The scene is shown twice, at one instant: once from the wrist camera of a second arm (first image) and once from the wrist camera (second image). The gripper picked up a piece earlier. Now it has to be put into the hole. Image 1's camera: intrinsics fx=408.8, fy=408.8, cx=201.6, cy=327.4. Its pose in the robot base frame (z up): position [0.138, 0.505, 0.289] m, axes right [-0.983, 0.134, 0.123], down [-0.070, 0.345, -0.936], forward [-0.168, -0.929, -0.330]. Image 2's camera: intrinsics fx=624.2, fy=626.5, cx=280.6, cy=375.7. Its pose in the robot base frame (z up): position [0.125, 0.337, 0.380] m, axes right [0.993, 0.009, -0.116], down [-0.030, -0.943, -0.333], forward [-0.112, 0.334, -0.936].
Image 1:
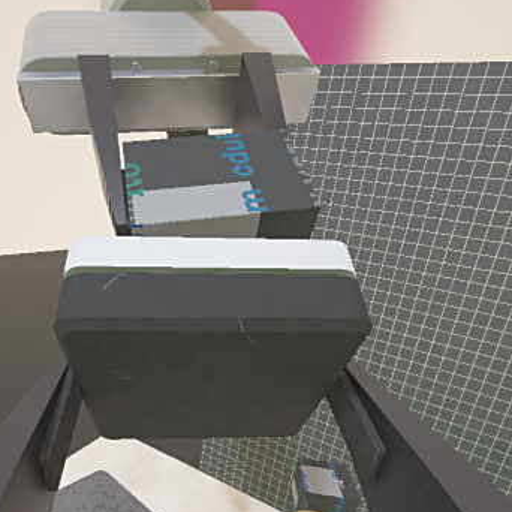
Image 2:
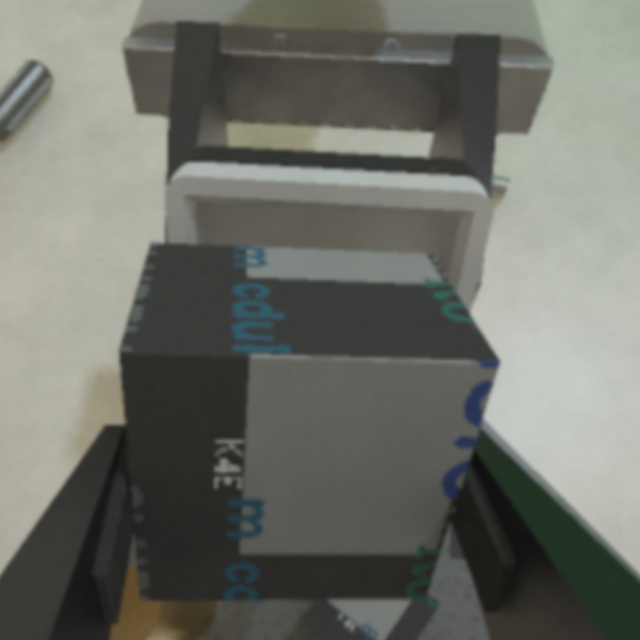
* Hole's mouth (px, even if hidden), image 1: (203, 321)
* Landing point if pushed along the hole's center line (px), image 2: (288, 325)

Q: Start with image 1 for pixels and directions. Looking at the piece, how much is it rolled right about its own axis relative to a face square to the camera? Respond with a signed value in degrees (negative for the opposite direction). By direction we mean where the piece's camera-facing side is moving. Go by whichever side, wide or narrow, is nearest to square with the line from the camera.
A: 12.8
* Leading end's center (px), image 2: (283, 366)

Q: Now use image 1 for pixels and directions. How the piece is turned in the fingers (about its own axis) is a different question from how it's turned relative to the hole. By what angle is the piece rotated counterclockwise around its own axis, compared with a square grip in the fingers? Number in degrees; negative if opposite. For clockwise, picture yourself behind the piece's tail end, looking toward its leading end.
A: -2.3

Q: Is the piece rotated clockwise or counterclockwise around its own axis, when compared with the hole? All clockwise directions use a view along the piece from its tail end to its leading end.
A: Clockwise

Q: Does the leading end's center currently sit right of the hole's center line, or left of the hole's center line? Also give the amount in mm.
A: 6.5 mm right

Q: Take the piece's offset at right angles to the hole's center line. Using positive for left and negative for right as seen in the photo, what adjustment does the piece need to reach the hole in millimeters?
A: +6.5 mm

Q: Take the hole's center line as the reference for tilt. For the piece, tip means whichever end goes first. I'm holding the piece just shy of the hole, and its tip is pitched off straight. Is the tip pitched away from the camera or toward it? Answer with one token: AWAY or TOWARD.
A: AWAY
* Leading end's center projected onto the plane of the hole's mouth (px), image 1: (226, 321)
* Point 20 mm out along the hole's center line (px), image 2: (315, 380)
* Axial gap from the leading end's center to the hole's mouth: 16.4 mm
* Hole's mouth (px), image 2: (317, 328)
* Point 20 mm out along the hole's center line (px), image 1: (201, 270)
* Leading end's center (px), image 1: (222, 278)

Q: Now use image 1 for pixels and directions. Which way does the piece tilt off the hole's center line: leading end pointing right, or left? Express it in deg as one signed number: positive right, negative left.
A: 7.5

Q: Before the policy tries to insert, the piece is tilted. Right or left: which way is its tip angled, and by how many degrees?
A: Right, 7.5 degrees

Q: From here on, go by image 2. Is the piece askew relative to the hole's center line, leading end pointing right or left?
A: Left

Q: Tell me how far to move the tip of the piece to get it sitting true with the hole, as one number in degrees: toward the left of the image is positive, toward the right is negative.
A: -7.6°
